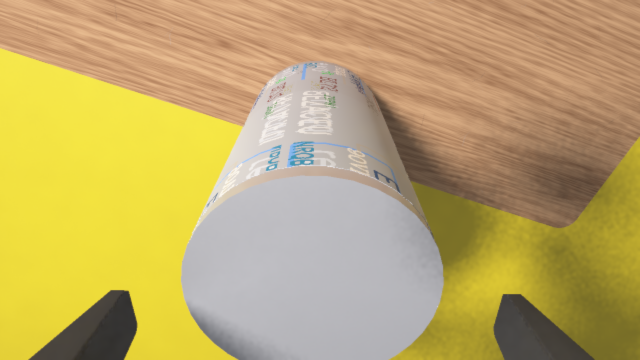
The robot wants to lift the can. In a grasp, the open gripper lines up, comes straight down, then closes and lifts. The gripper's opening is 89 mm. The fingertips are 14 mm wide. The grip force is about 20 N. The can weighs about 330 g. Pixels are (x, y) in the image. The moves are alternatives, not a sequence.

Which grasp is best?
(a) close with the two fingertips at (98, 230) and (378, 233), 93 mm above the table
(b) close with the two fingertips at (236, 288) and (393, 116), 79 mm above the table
(b)

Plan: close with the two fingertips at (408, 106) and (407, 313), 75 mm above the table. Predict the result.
It slips out as the fingers close.

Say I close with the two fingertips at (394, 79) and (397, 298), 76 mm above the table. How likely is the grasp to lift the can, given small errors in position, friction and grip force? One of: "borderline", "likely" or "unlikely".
borderline
